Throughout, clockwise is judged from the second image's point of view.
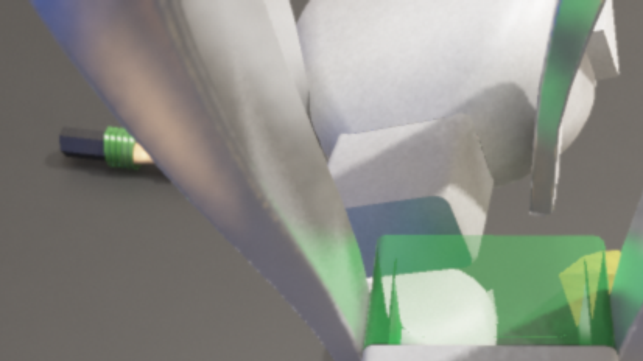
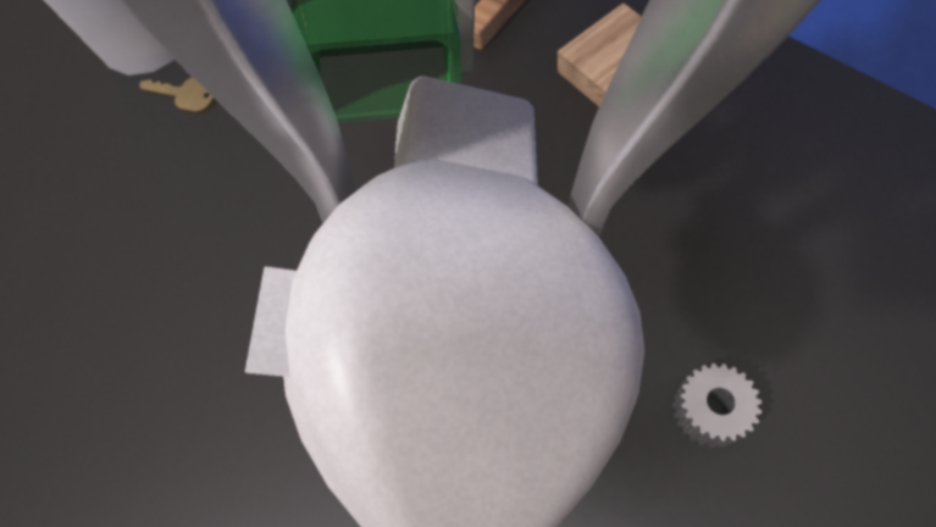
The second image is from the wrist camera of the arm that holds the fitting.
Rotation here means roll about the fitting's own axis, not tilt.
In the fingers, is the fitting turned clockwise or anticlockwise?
clockwise
